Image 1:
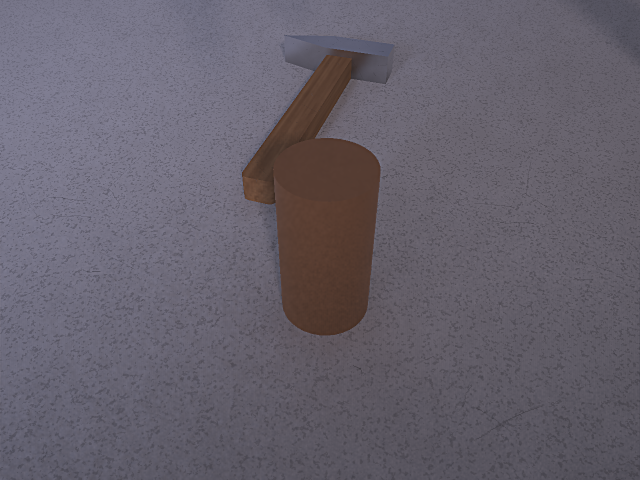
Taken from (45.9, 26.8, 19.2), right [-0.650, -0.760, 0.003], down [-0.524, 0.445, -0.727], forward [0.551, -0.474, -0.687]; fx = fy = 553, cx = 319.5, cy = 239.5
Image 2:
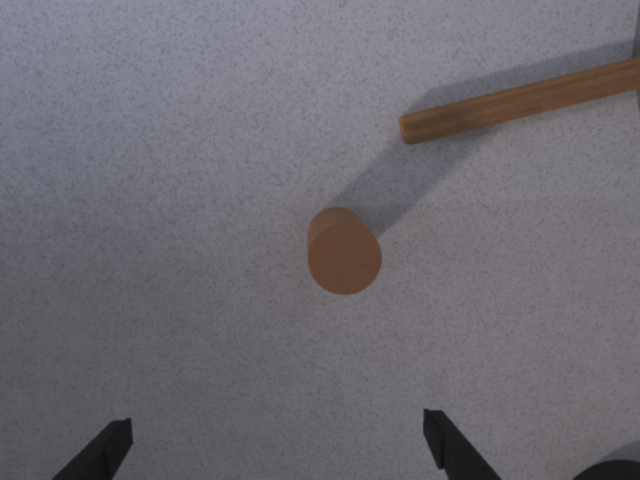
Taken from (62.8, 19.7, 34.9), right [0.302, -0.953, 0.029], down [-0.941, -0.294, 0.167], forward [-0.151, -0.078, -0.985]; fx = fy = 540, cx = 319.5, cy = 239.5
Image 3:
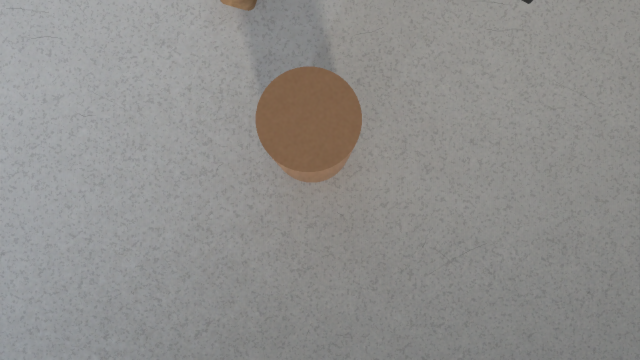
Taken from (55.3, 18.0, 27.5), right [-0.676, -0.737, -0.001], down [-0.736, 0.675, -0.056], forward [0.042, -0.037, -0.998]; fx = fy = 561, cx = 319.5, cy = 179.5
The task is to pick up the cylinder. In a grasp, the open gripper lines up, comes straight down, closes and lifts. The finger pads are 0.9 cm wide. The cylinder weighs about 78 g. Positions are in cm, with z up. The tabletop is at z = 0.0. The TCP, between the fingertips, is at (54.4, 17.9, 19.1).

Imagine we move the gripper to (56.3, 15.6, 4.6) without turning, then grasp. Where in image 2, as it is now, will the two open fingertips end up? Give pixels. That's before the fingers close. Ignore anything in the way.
(259, 282) and (417, 277)

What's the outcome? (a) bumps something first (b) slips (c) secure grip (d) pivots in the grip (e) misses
b

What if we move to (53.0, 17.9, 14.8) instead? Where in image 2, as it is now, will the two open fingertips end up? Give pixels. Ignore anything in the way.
(157, 406) and (387, 399)

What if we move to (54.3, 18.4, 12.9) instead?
(167, 355) and (380, 348)
